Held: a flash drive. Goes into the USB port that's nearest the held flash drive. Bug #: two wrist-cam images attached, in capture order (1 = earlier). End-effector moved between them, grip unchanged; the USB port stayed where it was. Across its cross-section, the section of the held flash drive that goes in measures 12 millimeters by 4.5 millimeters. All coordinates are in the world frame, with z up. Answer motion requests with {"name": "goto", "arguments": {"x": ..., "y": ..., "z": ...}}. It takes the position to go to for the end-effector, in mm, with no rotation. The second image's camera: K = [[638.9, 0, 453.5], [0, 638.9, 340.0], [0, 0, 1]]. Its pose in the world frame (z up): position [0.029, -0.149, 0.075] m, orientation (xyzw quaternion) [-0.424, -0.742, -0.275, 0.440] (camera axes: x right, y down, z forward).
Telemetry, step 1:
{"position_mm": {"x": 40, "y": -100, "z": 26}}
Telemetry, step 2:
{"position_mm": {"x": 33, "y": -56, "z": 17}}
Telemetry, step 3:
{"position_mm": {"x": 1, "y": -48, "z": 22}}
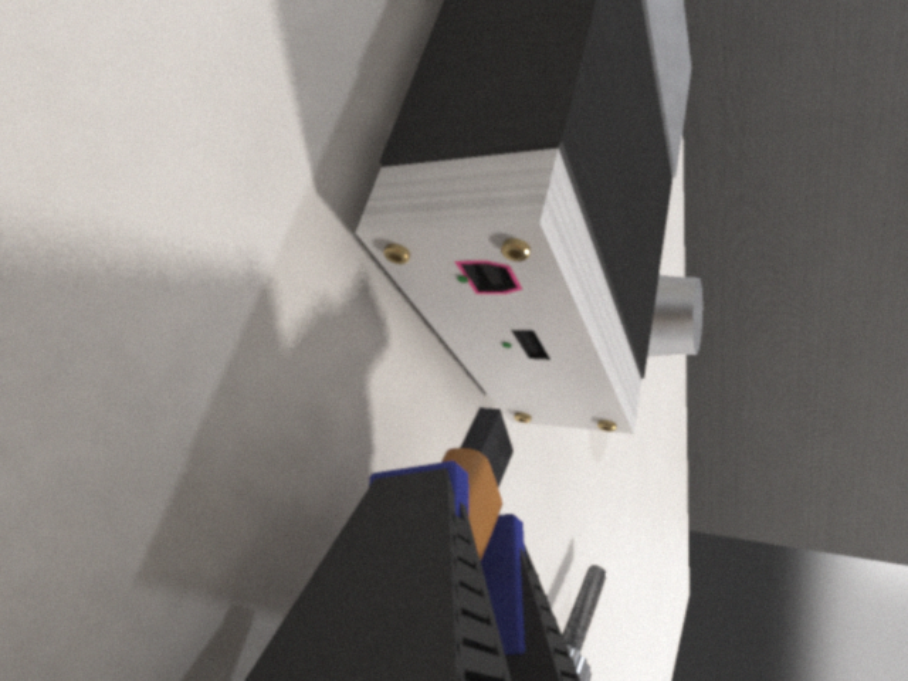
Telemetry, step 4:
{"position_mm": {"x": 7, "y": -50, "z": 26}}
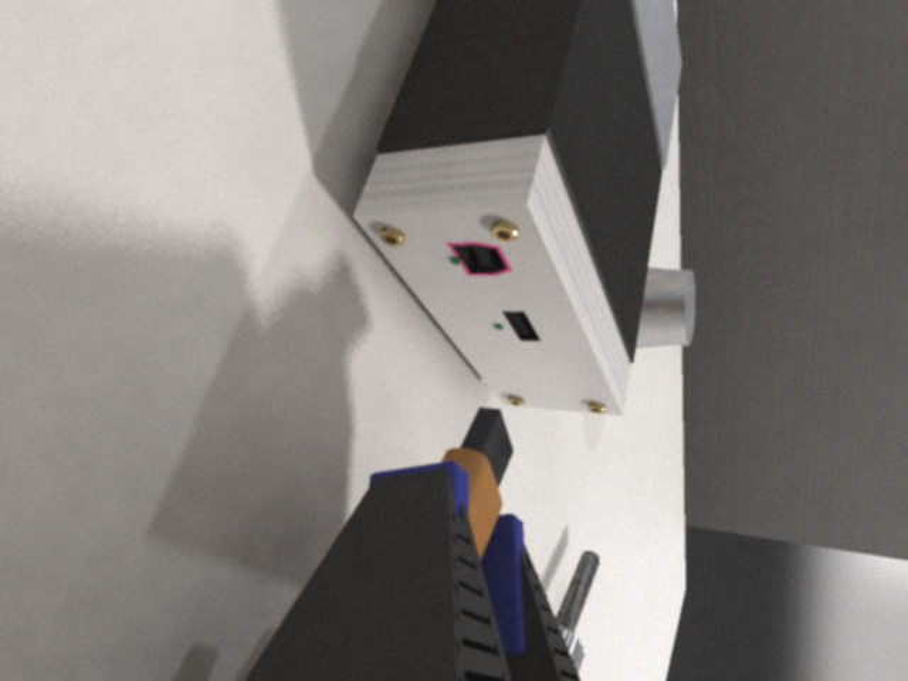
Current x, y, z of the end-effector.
{"x": 7, "y": -50, "z": 26}
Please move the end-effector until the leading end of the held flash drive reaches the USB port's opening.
{"name": "goto", "arguments": {"x": -16, "y": -50, "z": 26}}
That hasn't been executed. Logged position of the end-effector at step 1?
{"x": 40, "y": -100, "z": 26}
